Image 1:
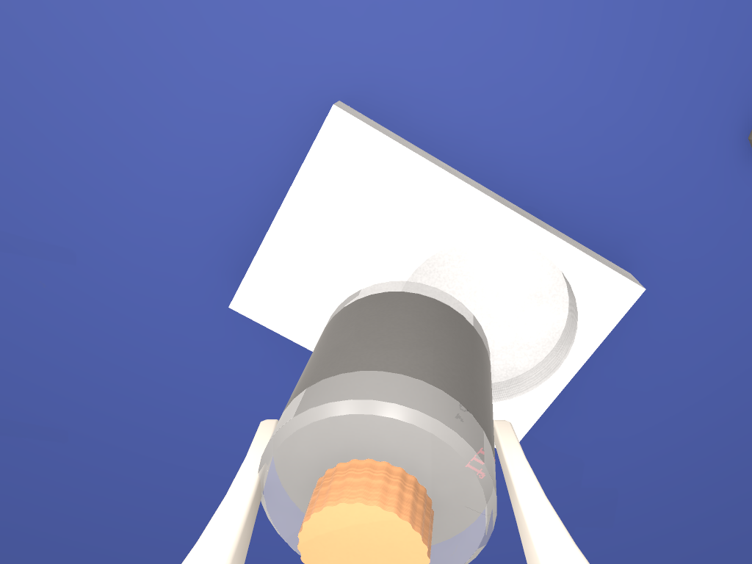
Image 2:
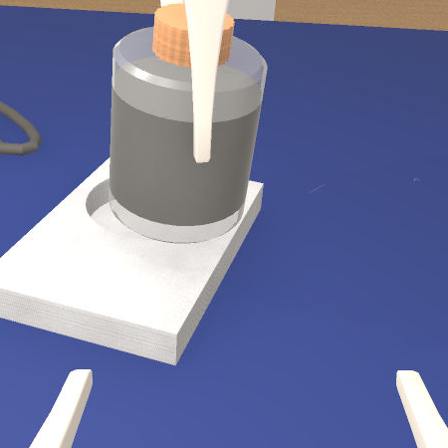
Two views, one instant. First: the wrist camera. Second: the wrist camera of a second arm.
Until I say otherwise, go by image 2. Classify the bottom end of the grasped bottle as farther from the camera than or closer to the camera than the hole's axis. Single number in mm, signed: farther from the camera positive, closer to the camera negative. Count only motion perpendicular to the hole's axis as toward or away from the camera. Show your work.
Image 2: leading end at (176, 204), hole at (156, 202)
Image 1: leading end at (404, 355), hole at (484, 325)
Let g be the gap along the axis, d the offset away from image 2's camera, and s the offset to the right in image 2
s ≈ 8.3 mm
In image 2 it looks -1.0 mm out along the axis: 0.86 g + 0.51 d - 0.01 s = -1.0
In image 1 it looks -25.9 mm across the axis (right is positive): 0.91 d - 0.42 s = -25.9
Solving: g = 13.5 mm, d = -24.6 mm
Answer: -24.6
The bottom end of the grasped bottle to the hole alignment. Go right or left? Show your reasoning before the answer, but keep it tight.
Leading end at (176, 204), hole at (156, 202)
Gap along the axis ≈ 13.4 mm
Pushed straight in, it lands at (175, 233)
Its miss has a component of 20.1 px right
Scale that way ≈ 2.43 px/mm
Offset = 20.1 / 2.43 = 8.3 mm
Answer: Left
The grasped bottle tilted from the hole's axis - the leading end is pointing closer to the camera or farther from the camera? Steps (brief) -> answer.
If it were straight, the grasped bottle would be seen about 59° from end-on
It's seen about 55° from end-on
Its tail end leans 59 - 55 = 4° closer to the camera, so its leading end points farther from the camera
Answer: Farther
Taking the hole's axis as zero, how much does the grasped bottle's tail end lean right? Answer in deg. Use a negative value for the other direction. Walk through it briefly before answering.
Leading end at (176, 204)
50 mm back along its center line: (188, 87)
If it were straight, that would be at (180, 82)
The difference has a component of 7.2 px right
At about 2.88 px/mm, that's 7.2 / 2.88 = 2.5 mm
Its tail end leans asin(2.5 / 50) = 3° that way, so its leading end points left
Answer: 3
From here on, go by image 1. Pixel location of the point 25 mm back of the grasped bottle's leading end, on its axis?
(394, 402)
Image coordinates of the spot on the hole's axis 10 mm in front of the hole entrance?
(488, 339)
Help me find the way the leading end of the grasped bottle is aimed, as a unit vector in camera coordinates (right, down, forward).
[0.15, -0.40, 0.90]
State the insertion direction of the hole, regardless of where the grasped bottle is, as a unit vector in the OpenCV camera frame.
[0.07, -0.37, 0.93]
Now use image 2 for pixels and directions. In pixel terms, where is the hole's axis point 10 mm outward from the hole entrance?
(156, 181)
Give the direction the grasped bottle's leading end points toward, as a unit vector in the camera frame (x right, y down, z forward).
[-0.13, 0.81, 0.57]
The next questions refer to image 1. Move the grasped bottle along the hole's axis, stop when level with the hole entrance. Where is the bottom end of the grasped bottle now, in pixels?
(405, 335)
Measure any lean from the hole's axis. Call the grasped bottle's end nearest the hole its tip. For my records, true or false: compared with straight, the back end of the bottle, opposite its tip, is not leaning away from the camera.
False
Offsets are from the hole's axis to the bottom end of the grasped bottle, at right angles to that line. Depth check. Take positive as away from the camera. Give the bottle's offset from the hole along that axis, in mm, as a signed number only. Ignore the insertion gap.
+1.2
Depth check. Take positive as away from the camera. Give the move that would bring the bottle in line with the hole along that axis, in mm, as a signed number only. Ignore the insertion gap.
-1.2
